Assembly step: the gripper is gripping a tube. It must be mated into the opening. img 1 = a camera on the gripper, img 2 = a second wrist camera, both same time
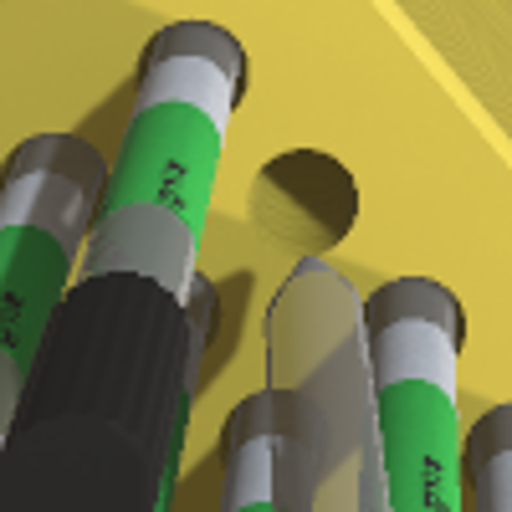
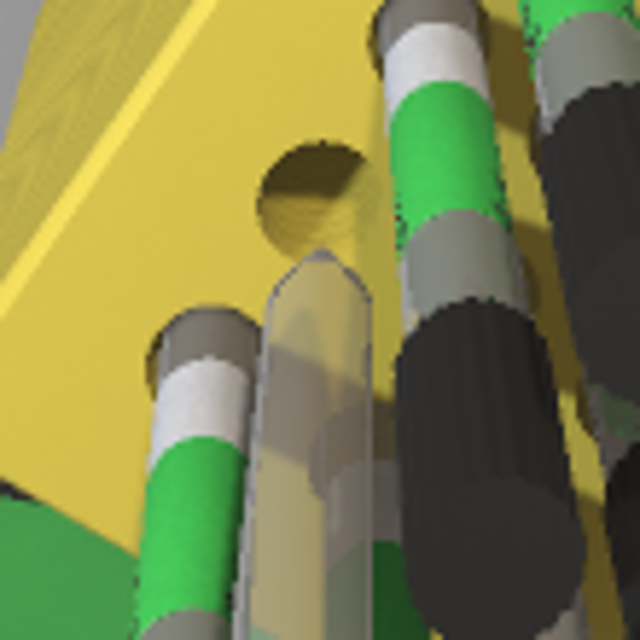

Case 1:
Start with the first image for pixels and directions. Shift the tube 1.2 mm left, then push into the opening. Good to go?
No. Tilt the tube's back end 7 degrees left, pivoting on its tip. Then make that move, and slide it straight in.
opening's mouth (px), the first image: (302,203)
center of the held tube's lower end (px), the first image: (308,266)
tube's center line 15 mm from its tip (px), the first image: (319,381)
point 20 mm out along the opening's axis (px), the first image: (284,348)
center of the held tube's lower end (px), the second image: (322,261)
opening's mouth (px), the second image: (319,202)
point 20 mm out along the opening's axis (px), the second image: (322,387)
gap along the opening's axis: 8.7 mm
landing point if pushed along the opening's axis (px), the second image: (320,187)
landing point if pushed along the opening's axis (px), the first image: (315,207)
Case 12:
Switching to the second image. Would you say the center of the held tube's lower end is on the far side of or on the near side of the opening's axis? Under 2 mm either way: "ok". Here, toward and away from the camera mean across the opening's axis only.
ok
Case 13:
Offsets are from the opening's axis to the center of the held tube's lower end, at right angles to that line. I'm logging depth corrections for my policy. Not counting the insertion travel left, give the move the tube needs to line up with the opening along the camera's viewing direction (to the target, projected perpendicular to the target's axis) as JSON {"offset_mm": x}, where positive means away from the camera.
{"offset_mm": 1.2}
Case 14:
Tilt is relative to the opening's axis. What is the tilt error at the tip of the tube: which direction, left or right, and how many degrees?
Right, 2°
